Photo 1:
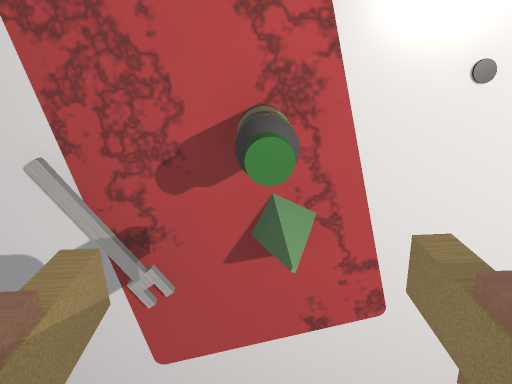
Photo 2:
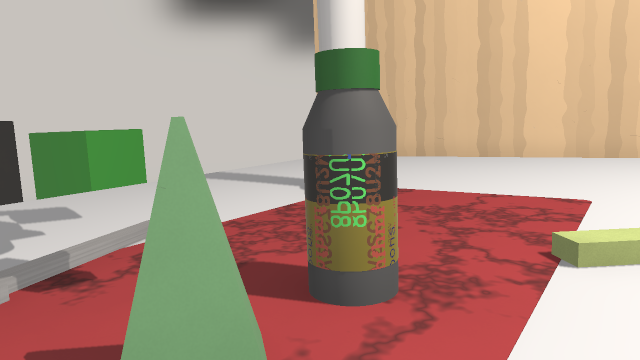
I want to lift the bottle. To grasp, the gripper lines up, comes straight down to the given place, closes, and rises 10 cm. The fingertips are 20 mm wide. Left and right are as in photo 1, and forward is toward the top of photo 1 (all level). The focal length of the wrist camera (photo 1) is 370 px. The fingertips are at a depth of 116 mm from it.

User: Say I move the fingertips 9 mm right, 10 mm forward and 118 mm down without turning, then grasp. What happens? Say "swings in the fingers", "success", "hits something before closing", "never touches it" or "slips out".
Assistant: success

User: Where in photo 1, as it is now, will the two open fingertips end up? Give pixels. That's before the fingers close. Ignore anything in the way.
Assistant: (189, 154) and (345, 148)

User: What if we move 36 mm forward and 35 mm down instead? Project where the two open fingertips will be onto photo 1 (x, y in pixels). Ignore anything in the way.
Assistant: (128, 139) and (381, 129)

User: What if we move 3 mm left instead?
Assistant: (96, 274) and (396, 261)

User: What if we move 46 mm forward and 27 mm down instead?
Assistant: (117, 112) and (393, 101)

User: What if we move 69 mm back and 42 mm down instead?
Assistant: (157, 352) and (352, 344)

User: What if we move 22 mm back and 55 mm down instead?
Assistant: (155, 252) and (353, 243)

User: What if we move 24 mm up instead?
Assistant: (72, 325) and (444, 309)
